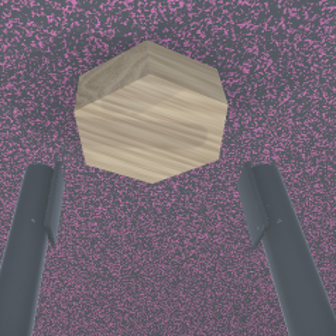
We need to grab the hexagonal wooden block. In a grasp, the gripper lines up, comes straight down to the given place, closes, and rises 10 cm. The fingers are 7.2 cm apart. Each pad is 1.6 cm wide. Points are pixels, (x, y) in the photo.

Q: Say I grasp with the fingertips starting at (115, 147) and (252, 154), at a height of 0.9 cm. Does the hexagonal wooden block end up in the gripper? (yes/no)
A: no
